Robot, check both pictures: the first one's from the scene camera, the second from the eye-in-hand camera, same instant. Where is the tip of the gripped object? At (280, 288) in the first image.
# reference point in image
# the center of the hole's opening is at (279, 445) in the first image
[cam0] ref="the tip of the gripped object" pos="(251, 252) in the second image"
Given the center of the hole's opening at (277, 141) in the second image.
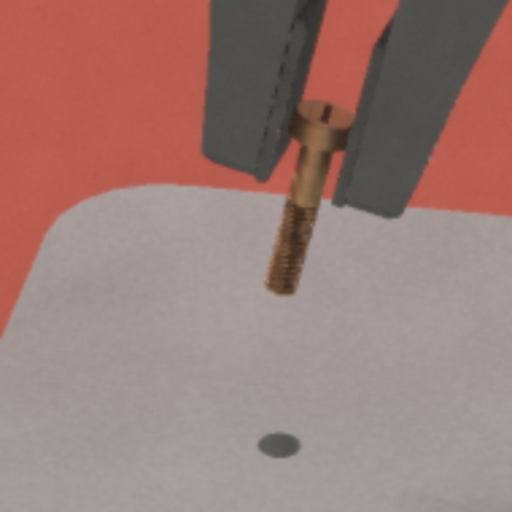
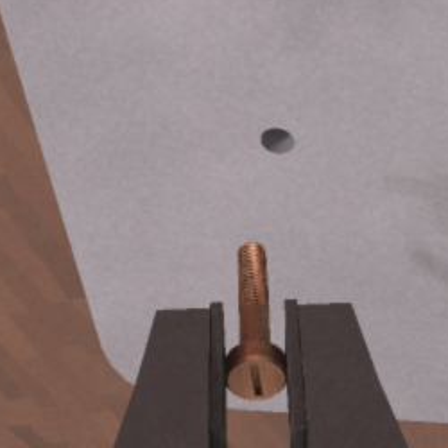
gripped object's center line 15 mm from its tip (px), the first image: (320, 136)
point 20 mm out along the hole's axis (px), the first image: (283, 256)
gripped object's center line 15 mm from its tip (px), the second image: (255, 362)
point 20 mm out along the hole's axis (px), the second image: (248, 278)
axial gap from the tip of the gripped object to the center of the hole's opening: 16.6 mm
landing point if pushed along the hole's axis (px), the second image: (275, 140)
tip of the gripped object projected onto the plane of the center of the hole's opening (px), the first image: (277, 445)
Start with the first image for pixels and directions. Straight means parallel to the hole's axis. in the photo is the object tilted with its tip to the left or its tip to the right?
left
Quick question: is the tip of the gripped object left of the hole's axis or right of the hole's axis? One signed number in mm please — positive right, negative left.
-0.2
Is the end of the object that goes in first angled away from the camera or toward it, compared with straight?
toward
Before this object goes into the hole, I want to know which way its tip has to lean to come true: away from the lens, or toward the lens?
Away from the lens
